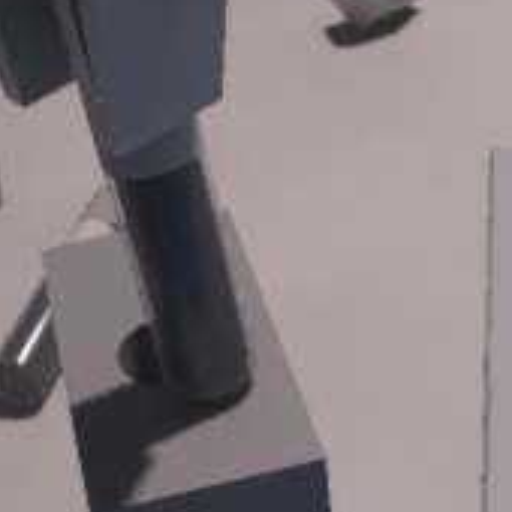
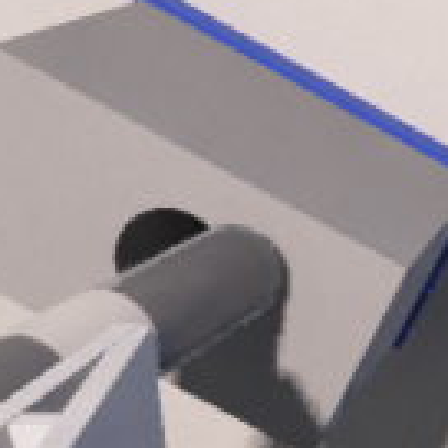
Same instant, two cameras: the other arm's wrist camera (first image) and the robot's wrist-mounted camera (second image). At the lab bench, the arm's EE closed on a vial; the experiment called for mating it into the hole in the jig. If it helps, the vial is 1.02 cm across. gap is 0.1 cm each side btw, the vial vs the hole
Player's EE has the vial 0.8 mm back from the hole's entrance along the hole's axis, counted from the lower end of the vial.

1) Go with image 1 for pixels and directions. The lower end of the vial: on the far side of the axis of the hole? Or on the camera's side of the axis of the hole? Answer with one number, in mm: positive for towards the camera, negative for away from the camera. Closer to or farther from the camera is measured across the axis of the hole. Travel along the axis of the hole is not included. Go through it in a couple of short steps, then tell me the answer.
Image 1: tip at (212, 374), hole at (170, 349)
Image 2: tip at (240, 269), hole at (170, 263)
Let g be the gap along the axis, d the offset away from image 1's camera, and s the offset to the right in image 1
s ≈ 4.0 mm
In image 1 it looks -3.5 mm out along the axis: 0.77 g + 0.63 d - 0.01 s = -3.5
In image 2 it looks 4.6 mm across the axis (down is positive): -0.93 d - 0.36 s = 4.6
Solving: g = 0.8 mm, d = -6.5 mm
=> +6.5
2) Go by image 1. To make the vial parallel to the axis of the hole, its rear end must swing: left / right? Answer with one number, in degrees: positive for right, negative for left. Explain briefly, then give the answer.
Tip at (212, 374)
20 mm back along its center line: (169, 213)
If it were straight, that would be at (188, 222)
The difference has a component of 17.6 px left
At about 10.22 px/mm, that's 17.6 / 10.22 = 1.7 mm
Its rear end leans asin(1.7 / 20) = 5° that way, so its tip points right
=> +5
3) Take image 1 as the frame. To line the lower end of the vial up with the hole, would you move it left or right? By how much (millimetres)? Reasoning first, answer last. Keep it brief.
Tip at (212, 374), hole at (170, 349)
Gap along the axis ≈ 0.8 mm
Pushed straight in, it lands at (213, 380)
Its miss has a component of 36.9 px right
Scale that way ≈ 9.13 px/mm
Offset = 36.9 / 9.13 = 4.0 mm
=> Left, 4.0 mm
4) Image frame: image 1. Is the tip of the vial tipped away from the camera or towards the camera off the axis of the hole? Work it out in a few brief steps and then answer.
Tip at (212, 374)
20 mm back along its center line: (169, 213)
If it were straight, that would be at (188, 222)
The difference has a component of 13.9 px away from the camera
At about 5.59 px/mm, that's 13.9 / 5.59 = 2.5 mm
Its rear end leans asin(2.5 / 20) = 7° that way, so its tip points towards the camera
=> Towards
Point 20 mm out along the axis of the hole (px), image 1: (143, 201)
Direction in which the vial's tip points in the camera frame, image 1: [0.16, 0.71, 0.69]
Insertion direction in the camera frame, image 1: [0.06, 0.64, 0.77]
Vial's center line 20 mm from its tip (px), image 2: (144, 323)
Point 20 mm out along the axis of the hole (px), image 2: (98, 317)
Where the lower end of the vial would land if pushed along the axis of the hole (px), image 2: (242, 266)
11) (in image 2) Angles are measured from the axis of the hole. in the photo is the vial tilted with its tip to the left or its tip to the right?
right
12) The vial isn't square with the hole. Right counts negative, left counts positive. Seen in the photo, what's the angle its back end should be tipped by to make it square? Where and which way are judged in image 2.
-9°
